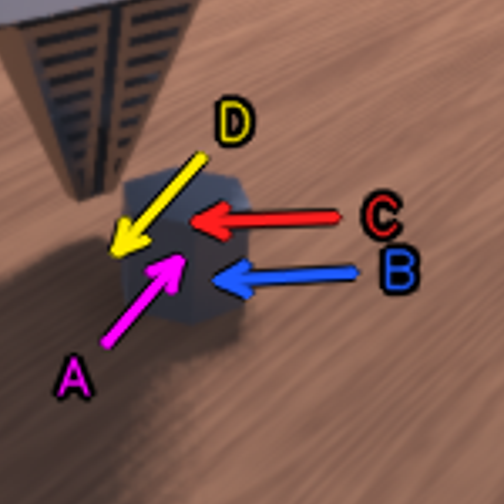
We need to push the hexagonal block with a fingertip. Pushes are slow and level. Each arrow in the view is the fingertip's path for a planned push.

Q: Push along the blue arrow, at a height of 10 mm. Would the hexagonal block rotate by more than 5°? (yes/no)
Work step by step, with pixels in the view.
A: The push goes from (352, 272) to (219, 280).
In the view, it goes mostly left.
The center of mass is at (183, 243). Projected to the push's height, it's at (182, 258).
The push's line passes below the center of mass.
Pushing left, below the center of mass, turns it clockwise.
Answer: yes
